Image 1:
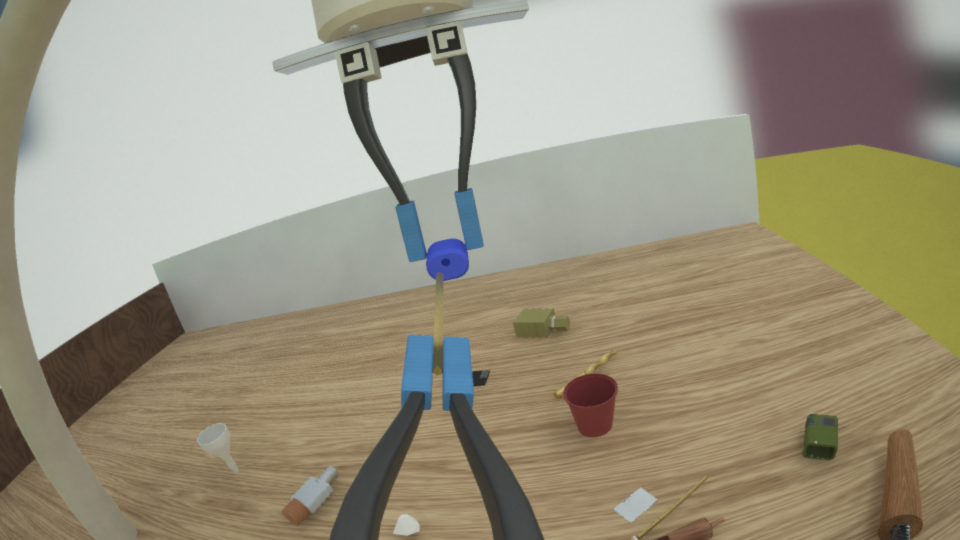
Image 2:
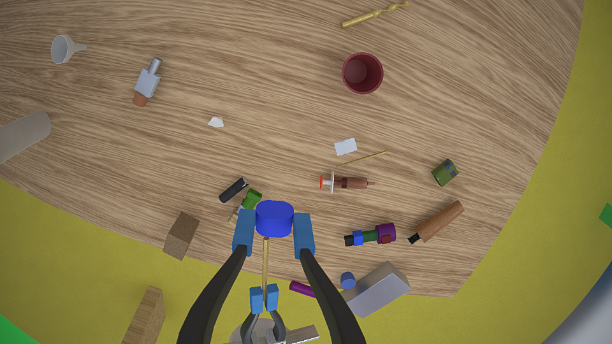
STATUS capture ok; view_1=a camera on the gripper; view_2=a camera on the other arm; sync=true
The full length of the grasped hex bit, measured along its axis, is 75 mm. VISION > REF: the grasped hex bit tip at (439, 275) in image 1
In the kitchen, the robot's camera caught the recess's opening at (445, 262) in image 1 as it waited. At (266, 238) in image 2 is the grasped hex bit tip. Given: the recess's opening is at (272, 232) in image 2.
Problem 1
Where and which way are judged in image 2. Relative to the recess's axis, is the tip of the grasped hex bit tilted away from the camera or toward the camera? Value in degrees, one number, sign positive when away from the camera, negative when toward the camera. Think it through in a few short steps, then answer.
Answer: Tip at (266, 238)
50 mm back along its center line: (264, 283)
If it were straight, that would be at (264, 283)
The difference has a component of 0.0 px toward the camera
At about 1.05 px/mm, that's 0.0 / 1.05 = 0.0 mm
Its back end leans asin(0.0 / 50) = 0° that way
=> 0
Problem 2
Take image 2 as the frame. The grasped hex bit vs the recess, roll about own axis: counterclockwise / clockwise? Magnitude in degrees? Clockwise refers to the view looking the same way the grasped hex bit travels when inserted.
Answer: Can't tell exactly from this view: somewhere between 32 degrees clockwise and 0 degrees. A closer look or another angle would help.
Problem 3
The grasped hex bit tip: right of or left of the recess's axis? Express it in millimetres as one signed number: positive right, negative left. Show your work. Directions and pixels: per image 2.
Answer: Tip at (266, 238), recess at (272, 232)
Gap along the axis ≈ 8.1 mm
Pushed straight in, it lands at (266, 228)
Its miss has a component of 5.9 px left
Scale that way ≈ 1.65 px/mm
Offset = 5.9 / 1.65 = 3.6 mm
=> -3.6
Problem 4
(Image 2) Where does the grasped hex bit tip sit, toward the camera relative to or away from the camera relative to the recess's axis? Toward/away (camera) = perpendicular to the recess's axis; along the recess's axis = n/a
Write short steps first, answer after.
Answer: Image 2: tip at (266, 238), recess at (272, 232)
Image 1: tip at (439, 275), recess at (445, 262)
Let g be the gap along the axis, d the offset away from image 2's camera, and s the offset to the right in image 2
s ≈ -3.6 mm
In image 2 it looks 4.0 mm out along the axis: 0.72 g - 0.7 d - 0.01 s = 4.0
In image 1 it looks 6.3 mm out along the axis: 0.4 g + 0.89 d - 0.21 s = 6.3
Solving: g = 8.0 mm, d = 2.6 mm
=> Away
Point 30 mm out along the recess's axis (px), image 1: (445, 289)
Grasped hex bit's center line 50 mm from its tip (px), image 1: (438, 331)
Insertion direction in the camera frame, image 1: [-0.07, -0.42, 0.91]
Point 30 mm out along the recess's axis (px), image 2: (270, 263)
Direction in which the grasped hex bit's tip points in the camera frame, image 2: [0.13, -0.85, -0.51]
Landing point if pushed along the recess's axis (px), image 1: (440, 268)
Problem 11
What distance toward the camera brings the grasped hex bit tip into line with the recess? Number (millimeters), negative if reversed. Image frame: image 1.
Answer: 3.4
